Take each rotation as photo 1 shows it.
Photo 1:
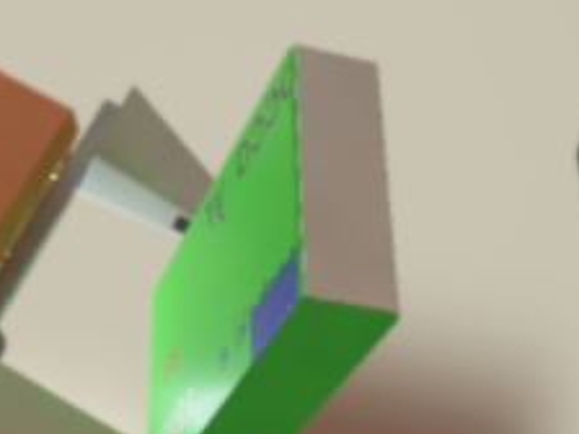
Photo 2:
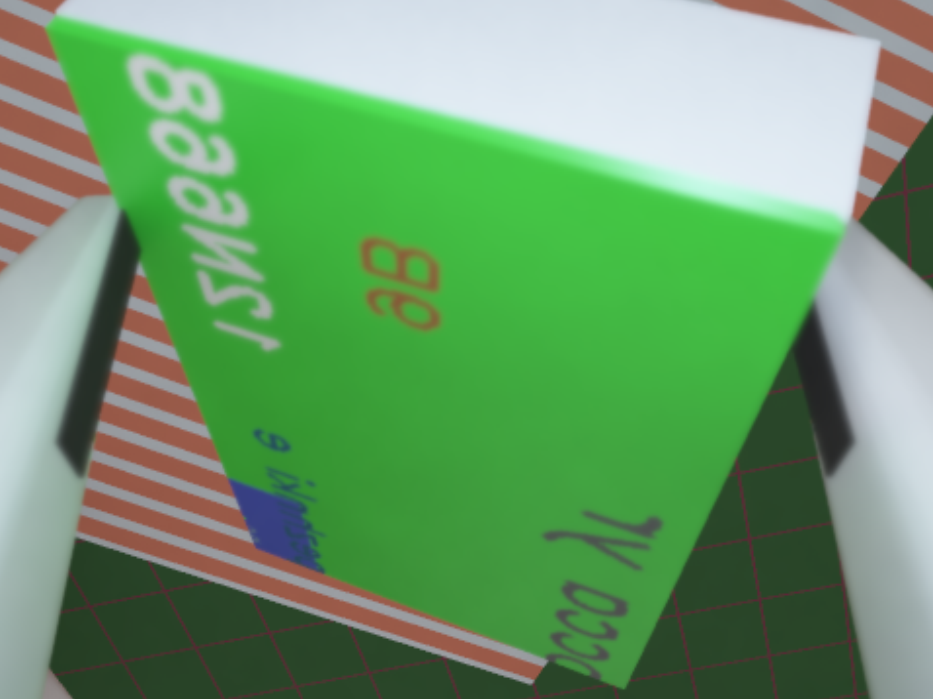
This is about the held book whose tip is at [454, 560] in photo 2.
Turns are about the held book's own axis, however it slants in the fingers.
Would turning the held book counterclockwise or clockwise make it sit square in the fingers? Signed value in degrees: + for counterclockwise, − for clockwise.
-21

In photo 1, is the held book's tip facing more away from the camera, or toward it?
toward

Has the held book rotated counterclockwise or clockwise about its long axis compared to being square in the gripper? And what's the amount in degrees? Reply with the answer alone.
counterclockwise, 21°
